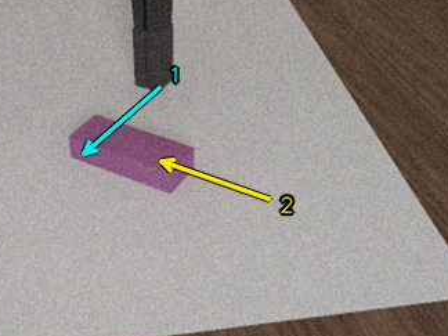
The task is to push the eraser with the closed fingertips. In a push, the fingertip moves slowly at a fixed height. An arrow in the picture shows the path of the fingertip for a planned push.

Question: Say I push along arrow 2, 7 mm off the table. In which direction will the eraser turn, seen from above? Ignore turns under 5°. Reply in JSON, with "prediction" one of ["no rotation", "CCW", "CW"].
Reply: {"prediction": "no rotation"}
